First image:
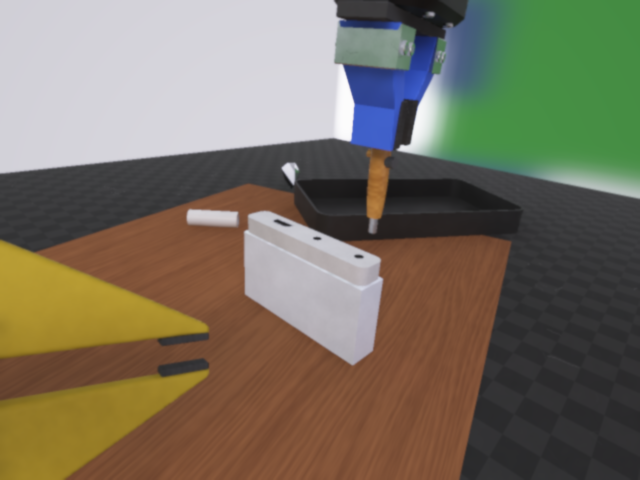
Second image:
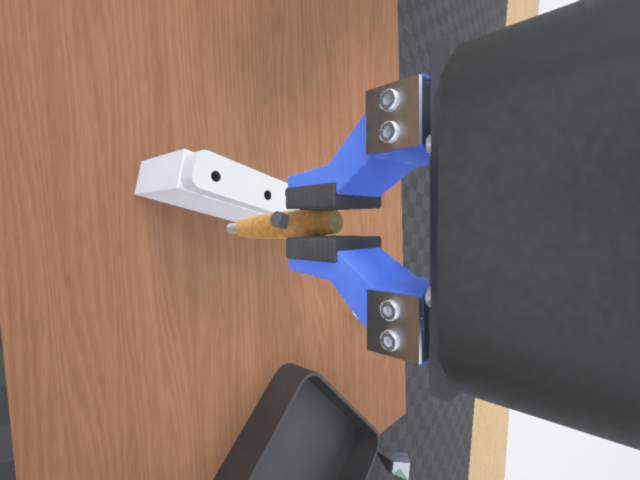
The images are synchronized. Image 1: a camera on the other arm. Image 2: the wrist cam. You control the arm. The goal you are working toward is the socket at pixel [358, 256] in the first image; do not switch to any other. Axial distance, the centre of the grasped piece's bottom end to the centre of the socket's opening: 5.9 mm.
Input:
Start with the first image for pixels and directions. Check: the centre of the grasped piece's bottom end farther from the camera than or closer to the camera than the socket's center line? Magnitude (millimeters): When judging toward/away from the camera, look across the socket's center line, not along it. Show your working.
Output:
The first image: tip at (372, 231), socket at (358, 256)
The second image: tip at (230, 228), socket at (215, 176)
Let g be the gap along the axis, d the offset away from the first image's camera, and s the offset to the right in the first image
s ≈ 5.9 mm
In the first image it looks 15.5 mm out along the axis: 0.91 g + 0.42 d - 0.01 s = 15.5
In the second image it looks 24.6 mm across the axis (down is positive): 0.99 d + 0.15 s = 24.6
Solving: g = 6.0 mm, d = 24.0 mm
Final answer: farther, 24.0 mm
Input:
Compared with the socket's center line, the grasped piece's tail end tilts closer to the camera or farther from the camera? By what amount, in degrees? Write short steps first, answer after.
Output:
If it were straight, the grasped piece would be seen about 69° from end-on
It's seen about 67° from end-on
Its tail end leans 69 - 67 = 2° closer to the camera, so its tip points farther from the camera
Final answer: closer, 2°
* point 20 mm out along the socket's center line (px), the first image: (362, 222)
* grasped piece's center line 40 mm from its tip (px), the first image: (379, 165)
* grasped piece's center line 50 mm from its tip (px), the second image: (306, 223)
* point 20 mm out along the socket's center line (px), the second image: (241, 172)
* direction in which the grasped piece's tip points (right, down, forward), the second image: [-0.73, 0.02, 0.68]
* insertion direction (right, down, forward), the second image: [-0.74, -0.02, 0.68]
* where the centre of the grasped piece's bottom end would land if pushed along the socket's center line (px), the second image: (223, 228)
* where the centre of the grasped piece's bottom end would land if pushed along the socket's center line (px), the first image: (371, 241)
